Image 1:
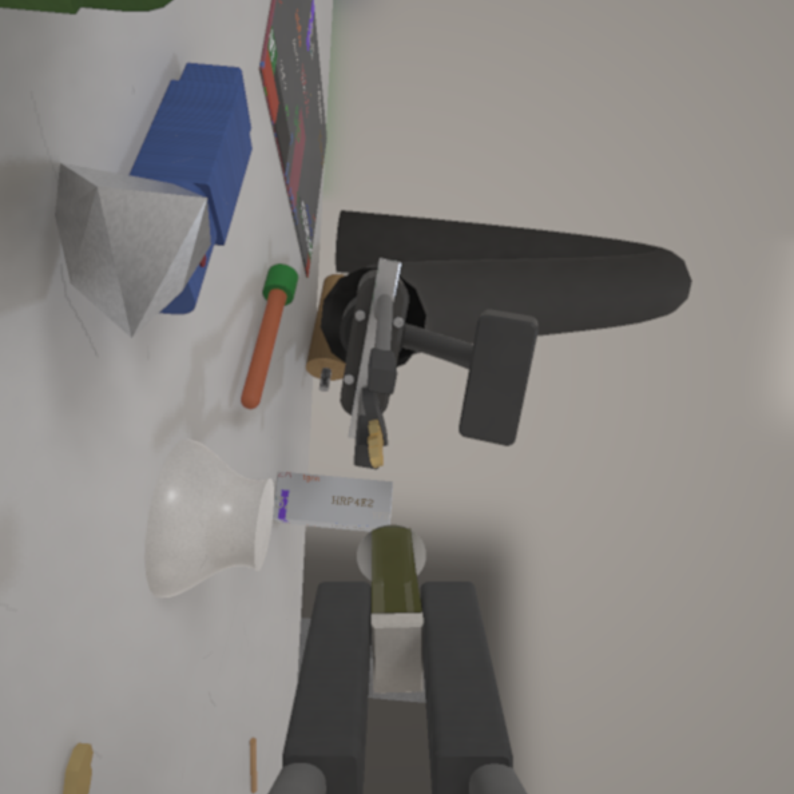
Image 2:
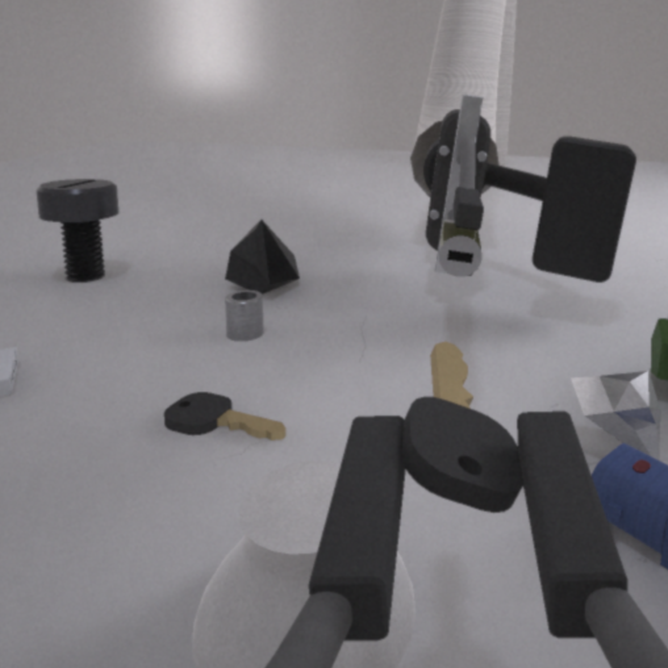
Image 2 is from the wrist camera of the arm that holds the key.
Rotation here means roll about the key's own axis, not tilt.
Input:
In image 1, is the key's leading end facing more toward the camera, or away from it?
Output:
Toward
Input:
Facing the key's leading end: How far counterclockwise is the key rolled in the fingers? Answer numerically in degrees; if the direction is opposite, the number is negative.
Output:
26
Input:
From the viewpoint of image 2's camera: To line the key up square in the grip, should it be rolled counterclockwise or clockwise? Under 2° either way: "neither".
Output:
Counterclockwise
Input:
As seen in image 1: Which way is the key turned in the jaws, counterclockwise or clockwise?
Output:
Counterclockwise
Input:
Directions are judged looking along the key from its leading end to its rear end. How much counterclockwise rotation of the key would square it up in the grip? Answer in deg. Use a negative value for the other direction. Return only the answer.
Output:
-26
